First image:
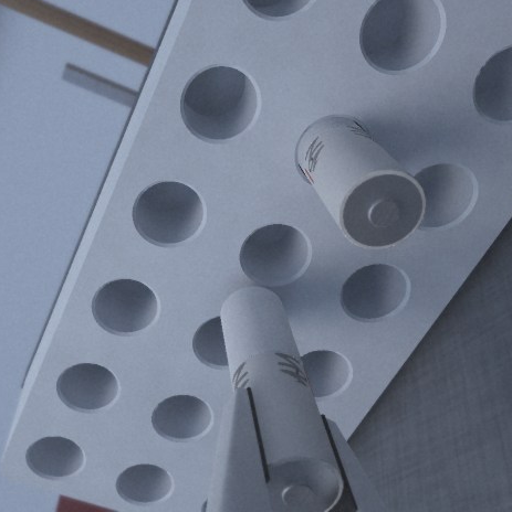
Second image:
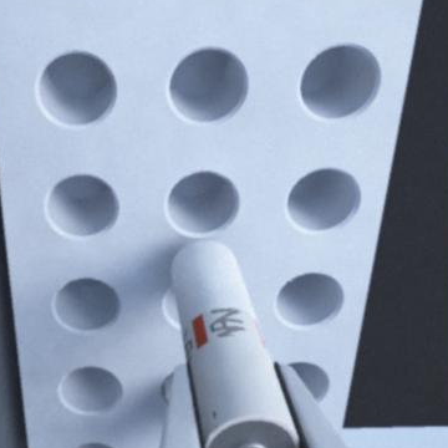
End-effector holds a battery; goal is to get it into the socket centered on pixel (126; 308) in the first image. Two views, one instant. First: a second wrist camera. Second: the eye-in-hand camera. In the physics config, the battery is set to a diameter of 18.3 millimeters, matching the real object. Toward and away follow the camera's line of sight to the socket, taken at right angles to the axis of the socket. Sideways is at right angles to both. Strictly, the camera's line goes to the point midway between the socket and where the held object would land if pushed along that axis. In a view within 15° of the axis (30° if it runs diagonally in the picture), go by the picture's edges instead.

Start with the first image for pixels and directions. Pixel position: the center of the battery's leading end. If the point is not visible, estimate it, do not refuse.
(251, 312)

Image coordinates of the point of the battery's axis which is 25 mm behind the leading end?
(265, 365)

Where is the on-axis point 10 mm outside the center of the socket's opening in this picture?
(124, 326)

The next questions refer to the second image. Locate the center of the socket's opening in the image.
(322, 202)

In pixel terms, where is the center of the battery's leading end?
(203, 268)

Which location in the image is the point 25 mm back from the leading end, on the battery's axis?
(217, 323)

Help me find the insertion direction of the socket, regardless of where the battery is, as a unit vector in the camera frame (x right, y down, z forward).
[0.00, -0.45, 0.90]

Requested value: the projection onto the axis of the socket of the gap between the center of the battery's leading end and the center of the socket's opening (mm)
6.6

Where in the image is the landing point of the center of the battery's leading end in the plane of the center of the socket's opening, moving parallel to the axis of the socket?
(200, 256)

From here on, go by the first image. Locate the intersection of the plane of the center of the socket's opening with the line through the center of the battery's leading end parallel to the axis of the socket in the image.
(248, 301)

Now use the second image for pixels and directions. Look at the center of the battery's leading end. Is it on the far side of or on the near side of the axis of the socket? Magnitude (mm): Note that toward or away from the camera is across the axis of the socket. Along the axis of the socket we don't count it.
0.8 mm to the far side
